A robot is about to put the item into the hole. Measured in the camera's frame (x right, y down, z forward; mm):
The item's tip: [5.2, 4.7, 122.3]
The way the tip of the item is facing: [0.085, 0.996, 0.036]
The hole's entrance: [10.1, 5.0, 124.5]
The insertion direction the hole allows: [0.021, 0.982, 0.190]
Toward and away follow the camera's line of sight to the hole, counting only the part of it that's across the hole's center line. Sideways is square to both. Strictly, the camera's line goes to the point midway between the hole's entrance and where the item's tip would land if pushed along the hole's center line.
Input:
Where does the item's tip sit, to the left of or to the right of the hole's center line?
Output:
left
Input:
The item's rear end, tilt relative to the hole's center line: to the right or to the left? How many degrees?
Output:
left, 4.2°
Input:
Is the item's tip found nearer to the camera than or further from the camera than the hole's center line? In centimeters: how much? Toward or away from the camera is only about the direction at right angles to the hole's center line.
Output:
nearer, 0.2 cm
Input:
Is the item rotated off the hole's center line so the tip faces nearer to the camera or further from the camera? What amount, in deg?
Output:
nearer, 8.7°
